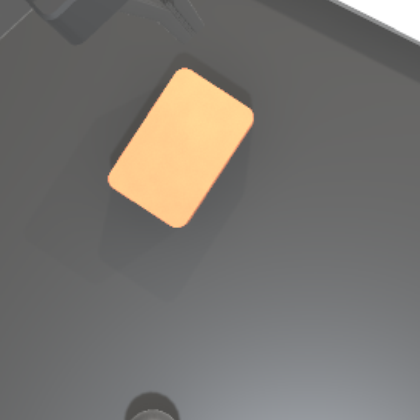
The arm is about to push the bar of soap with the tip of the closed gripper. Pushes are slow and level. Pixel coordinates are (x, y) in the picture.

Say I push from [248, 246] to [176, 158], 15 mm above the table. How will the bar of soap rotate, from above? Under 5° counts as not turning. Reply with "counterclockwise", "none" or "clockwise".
clockwise
